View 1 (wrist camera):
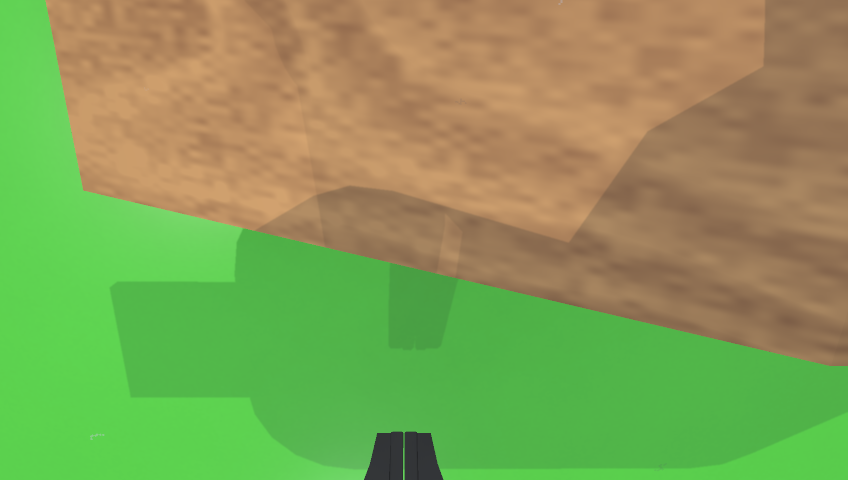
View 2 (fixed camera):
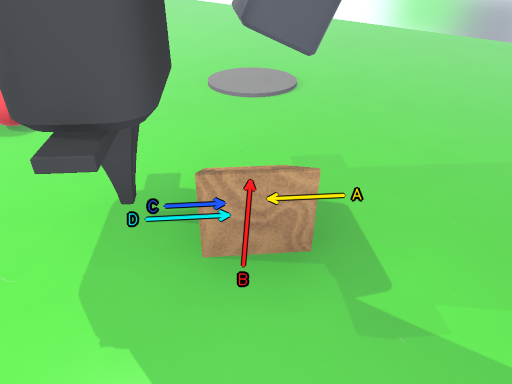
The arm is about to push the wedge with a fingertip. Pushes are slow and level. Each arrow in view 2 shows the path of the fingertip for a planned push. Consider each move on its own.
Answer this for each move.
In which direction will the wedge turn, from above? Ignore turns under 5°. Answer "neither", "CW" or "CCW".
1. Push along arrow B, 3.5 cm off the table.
neither
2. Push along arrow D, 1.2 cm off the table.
CCW
